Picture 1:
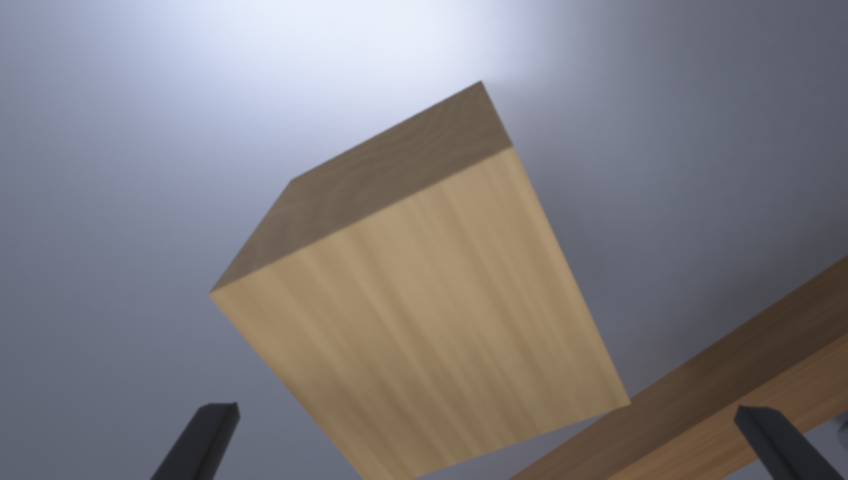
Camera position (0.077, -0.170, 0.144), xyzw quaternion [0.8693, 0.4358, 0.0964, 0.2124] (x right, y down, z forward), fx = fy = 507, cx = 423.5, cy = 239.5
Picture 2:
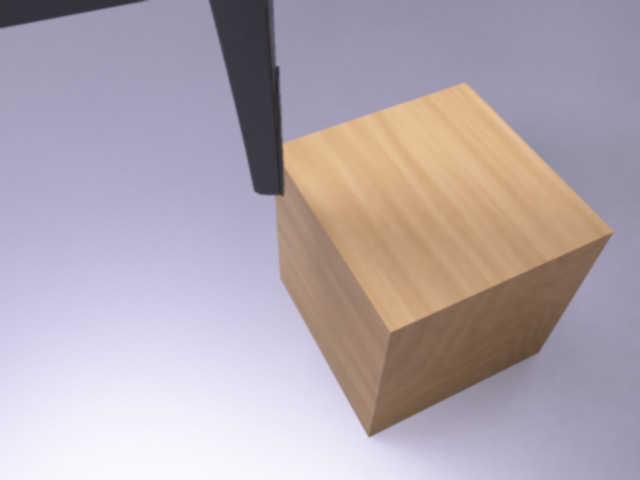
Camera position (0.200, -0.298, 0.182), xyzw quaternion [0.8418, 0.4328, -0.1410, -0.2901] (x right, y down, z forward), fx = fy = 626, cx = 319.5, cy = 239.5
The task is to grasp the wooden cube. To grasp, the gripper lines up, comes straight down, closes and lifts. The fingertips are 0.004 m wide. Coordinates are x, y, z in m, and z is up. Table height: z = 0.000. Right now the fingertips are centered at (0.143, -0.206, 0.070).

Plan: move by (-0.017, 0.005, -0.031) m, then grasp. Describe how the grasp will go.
It's held firmly, and lifts cleanly.
